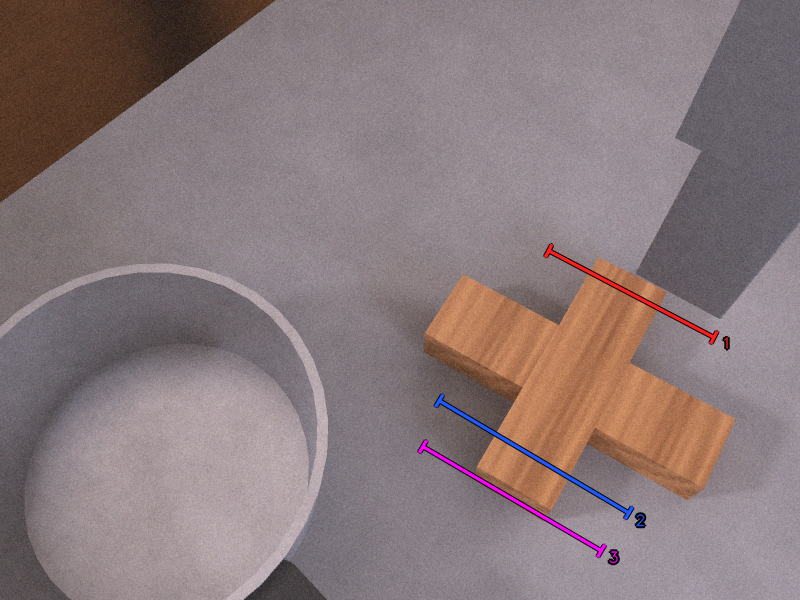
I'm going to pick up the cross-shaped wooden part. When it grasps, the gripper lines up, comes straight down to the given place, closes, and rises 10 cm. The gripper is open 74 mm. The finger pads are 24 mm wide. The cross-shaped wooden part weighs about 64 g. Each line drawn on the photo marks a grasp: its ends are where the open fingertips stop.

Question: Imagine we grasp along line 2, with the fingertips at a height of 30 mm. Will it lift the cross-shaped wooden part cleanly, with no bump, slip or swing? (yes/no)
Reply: no
